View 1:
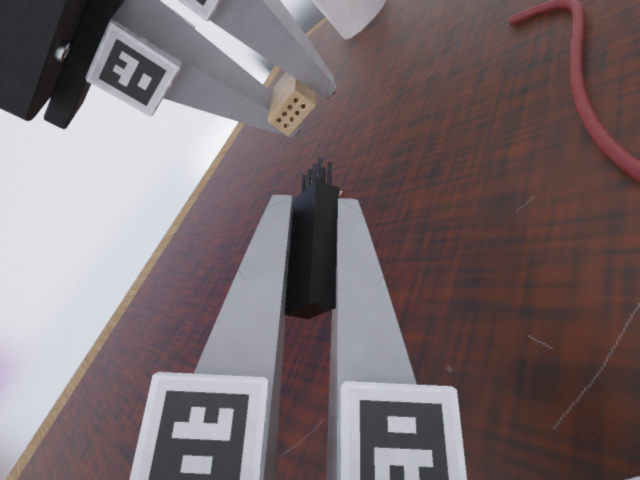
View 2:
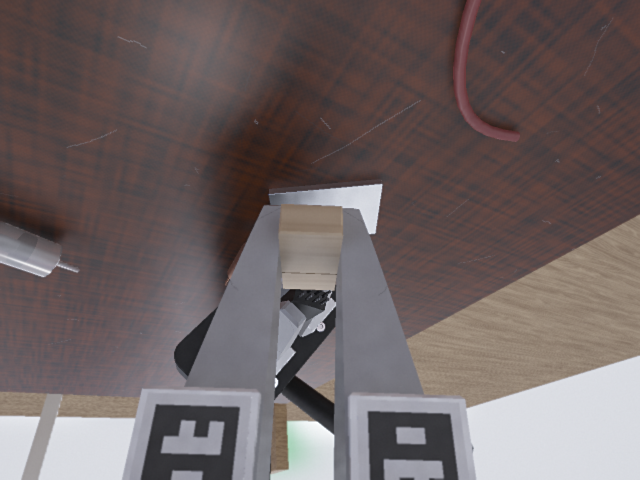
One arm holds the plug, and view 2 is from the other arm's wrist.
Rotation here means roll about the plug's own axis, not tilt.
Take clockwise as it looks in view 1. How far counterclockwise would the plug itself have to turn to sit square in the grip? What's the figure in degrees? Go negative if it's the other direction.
28.2
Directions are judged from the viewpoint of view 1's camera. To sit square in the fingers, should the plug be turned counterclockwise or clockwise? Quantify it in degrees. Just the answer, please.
28.2 degrees counterclockwise
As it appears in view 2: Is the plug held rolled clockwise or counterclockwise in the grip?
Counterclockwise
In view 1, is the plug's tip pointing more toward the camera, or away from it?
Away
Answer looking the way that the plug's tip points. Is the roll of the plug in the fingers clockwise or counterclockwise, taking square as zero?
Clockwise
